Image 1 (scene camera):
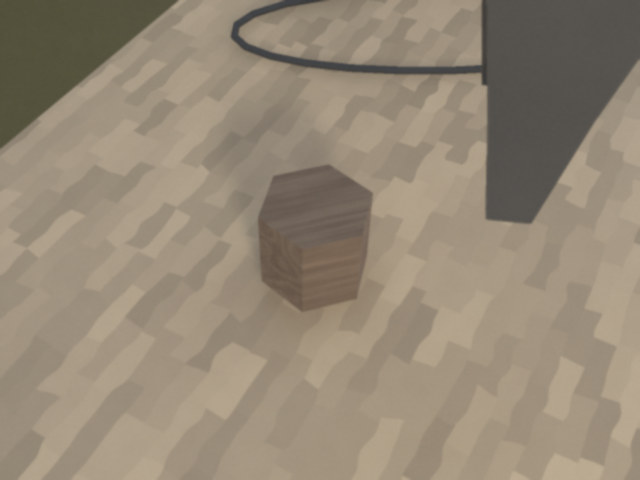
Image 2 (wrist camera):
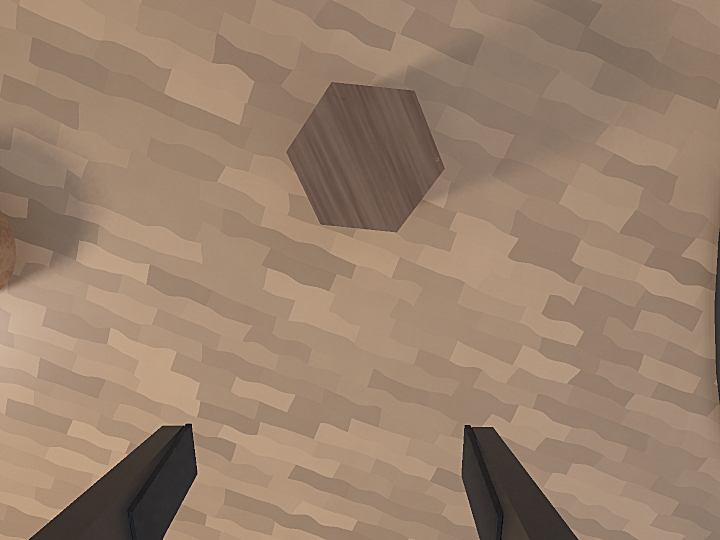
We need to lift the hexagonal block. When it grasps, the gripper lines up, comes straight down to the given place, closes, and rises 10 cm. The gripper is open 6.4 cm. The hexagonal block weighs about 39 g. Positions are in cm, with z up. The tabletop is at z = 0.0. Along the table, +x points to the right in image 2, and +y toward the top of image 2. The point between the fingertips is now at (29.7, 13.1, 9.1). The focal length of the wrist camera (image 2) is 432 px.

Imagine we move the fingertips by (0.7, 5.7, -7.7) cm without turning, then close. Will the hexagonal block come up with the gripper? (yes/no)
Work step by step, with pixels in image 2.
Open fingertips: (276, 185) and (446, 185)
Their height above the table: 1.4 cm
Way in: clear.
The fingers overlap it by 2.8 cm from their tips.
Width at the pads: 4.6 cm
Once gripped, the pads press on it about 10° from head-on.
Weight: about 39 g
Center of mass: (365, 159), 0.9 cm horizontally from the middle of where it's gripped
The pads can hold that.
Answer: yes
